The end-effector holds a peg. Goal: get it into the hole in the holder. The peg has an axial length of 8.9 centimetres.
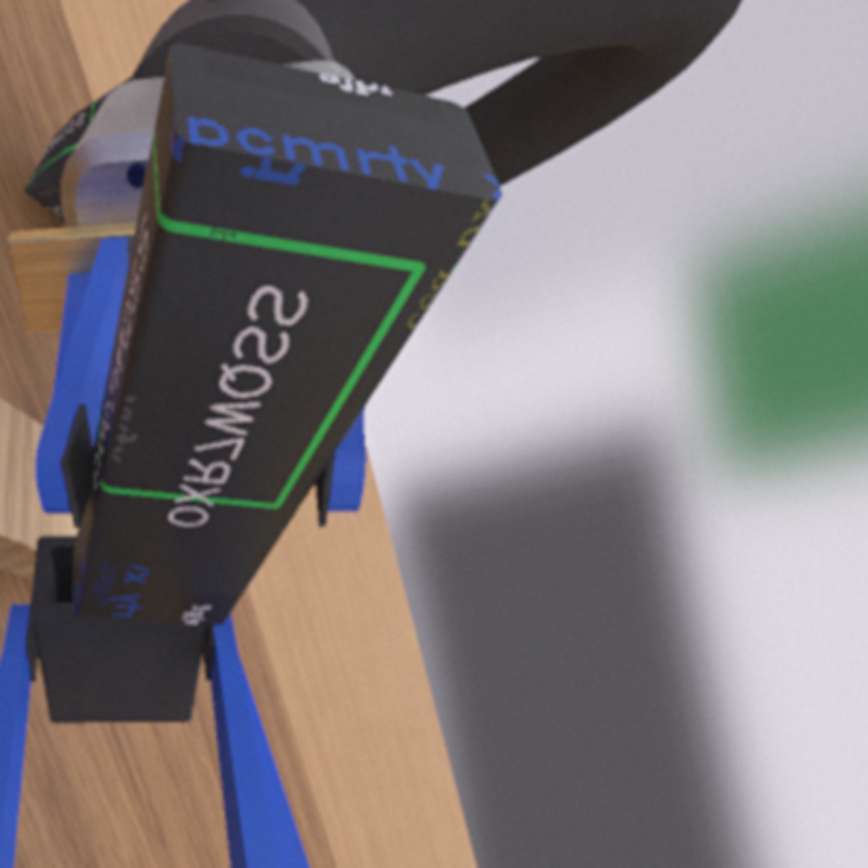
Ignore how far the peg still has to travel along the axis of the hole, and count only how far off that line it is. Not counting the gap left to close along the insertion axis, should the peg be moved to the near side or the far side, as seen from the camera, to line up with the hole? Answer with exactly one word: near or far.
far

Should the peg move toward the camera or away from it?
away

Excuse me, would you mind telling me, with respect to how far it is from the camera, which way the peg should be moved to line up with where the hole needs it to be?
Farther from the camera

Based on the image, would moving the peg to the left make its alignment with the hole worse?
No

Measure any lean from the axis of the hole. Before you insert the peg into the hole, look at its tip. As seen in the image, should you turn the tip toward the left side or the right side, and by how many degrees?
The right side, 10 degrees

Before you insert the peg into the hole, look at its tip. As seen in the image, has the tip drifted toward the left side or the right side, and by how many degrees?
The left side, 10 degrees

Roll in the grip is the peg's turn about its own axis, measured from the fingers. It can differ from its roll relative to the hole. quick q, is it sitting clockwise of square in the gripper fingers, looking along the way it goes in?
no

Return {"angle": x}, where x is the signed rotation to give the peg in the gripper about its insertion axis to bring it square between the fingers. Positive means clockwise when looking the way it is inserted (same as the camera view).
{"angle": 7}

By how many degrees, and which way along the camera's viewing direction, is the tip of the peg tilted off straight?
9° away from the camera

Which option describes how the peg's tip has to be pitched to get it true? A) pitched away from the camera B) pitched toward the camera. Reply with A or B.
B

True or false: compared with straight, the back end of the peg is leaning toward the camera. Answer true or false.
true
